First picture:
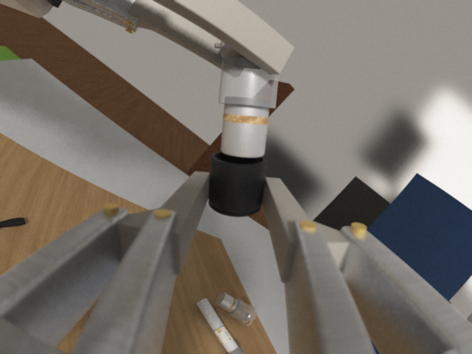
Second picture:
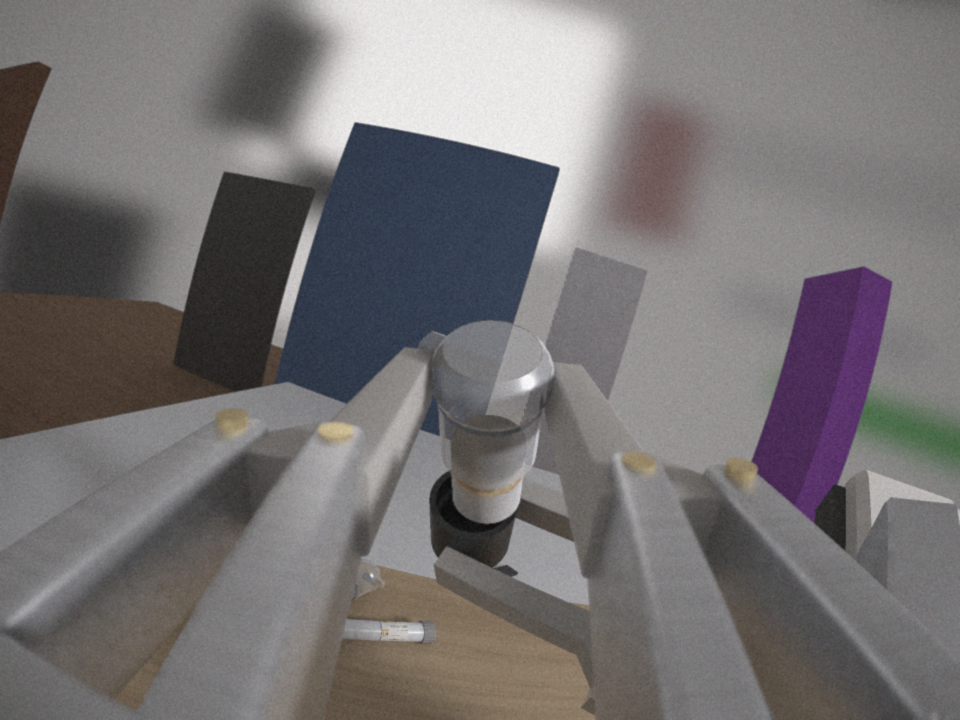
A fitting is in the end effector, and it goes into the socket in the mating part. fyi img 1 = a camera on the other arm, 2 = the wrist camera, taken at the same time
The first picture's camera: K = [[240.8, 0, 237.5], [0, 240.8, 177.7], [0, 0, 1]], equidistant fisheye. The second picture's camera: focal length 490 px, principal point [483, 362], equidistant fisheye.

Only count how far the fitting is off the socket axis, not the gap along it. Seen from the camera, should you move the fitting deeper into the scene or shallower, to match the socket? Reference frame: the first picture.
Deeper

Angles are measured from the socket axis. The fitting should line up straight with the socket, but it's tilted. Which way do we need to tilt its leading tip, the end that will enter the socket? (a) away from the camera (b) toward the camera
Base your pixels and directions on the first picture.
a

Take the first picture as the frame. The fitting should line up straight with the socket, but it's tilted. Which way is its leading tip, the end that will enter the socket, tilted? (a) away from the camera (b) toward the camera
b

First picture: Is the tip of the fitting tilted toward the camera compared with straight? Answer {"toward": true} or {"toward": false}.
{"toward": true}

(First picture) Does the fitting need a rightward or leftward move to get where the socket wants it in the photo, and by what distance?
Leftward, 1.4 mm
